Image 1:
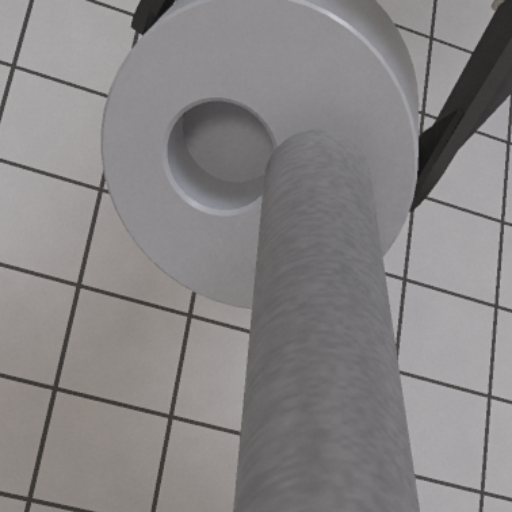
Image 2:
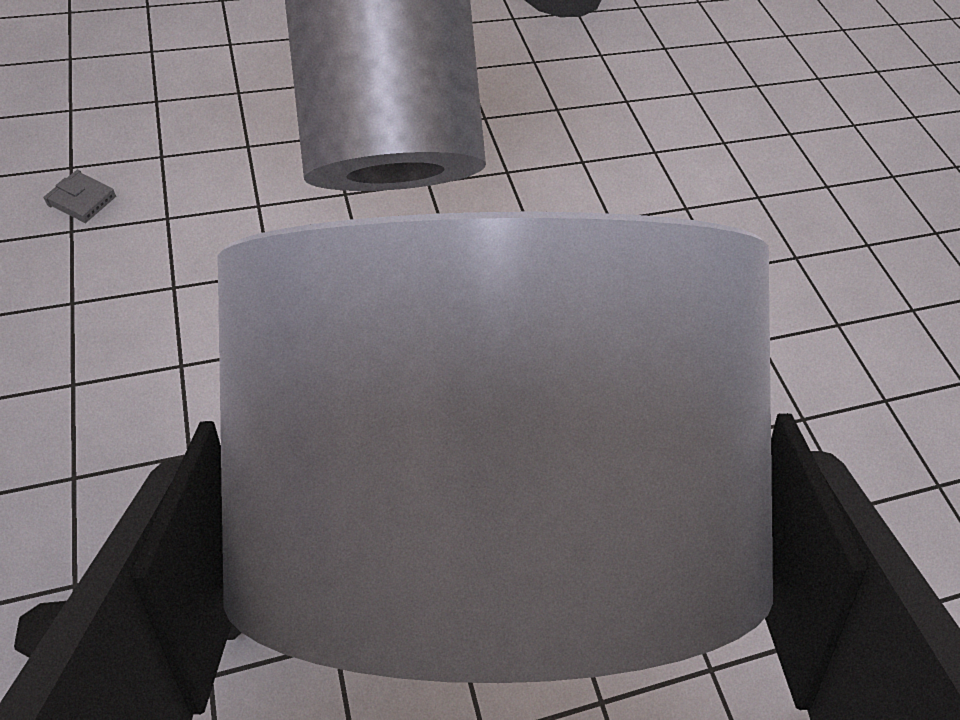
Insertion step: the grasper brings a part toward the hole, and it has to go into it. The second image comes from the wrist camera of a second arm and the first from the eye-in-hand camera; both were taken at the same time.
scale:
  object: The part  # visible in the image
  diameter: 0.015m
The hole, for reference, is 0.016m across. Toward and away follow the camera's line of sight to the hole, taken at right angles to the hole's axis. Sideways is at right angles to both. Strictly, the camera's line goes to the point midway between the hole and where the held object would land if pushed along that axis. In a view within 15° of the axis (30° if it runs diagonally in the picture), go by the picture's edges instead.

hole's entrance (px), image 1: (220, 158)
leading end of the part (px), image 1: (317, 183)
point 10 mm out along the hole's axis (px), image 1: (208, 181)
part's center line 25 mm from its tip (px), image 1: (319, 255)
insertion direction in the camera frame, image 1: [0.09, -0.57, 0.81]
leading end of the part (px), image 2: (395, 173)
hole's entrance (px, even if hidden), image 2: (546, 260)
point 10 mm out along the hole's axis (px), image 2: (544, 151)
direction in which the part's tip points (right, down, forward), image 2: [0.10, 0.99, 0.05]
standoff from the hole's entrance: 7 mm
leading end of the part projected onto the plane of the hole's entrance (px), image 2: (397, 252)
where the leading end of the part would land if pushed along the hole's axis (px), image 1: (321, 168)
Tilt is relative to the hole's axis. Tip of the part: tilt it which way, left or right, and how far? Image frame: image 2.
5° to the left
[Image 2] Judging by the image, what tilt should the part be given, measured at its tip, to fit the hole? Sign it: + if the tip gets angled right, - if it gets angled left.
-5°
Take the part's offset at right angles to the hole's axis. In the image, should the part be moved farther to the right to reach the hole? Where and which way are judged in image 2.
Yes
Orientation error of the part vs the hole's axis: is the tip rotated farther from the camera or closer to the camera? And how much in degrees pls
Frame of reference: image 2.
2° farther
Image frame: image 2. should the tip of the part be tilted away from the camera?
no
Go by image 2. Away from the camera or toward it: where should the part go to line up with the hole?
Away from it
